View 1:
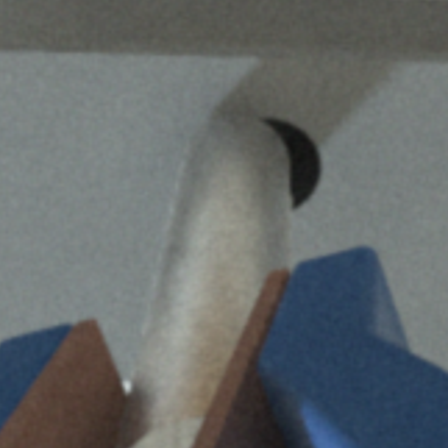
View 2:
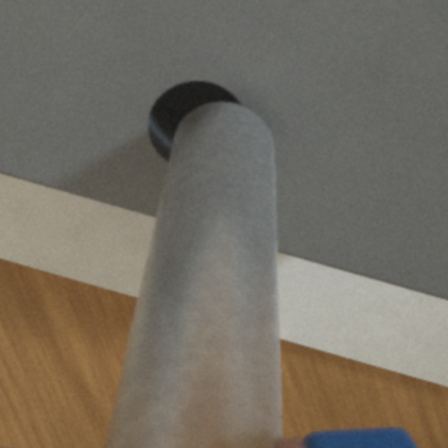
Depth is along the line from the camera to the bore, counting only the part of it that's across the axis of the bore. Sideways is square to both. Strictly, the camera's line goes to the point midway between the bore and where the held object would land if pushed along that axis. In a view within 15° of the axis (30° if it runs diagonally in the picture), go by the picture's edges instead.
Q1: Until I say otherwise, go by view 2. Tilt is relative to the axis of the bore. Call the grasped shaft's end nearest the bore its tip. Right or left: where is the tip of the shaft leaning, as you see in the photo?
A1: right
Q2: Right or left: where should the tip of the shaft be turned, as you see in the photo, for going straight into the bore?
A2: left
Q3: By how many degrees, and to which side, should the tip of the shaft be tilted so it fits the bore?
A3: 6° to the left
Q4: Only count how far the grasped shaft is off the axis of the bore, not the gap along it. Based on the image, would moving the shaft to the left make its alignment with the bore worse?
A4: No
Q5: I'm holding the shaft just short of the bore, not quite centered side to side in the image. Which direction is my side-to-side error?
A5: Rightward.
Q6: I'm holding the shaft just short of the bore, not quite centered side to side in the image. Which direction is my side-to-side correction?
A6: Leftward.
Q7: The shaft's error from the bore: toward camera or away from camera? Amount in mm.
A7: Away from camera, 2.8 mm.
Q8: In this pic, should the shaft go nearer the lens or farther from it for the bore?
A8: Nearer
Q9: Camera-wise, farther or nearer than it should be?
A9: Farther
